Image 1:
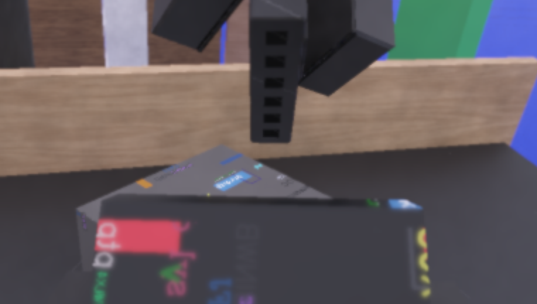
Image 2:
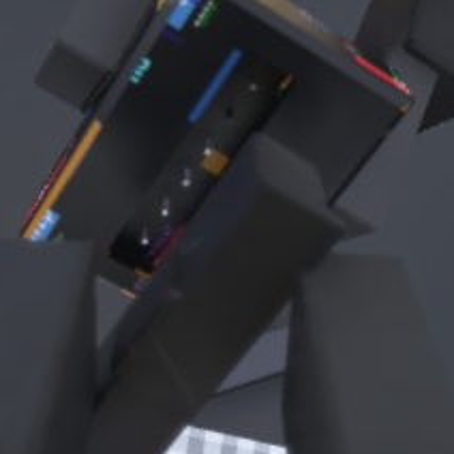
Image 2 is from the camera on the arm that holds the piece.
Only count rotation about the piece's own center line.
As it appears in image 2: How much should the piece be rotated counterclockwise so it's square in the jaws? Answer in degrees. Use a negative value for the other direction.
30

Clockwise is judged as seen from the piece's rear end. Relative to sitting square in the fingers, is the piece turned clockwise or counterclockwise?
Clockwise
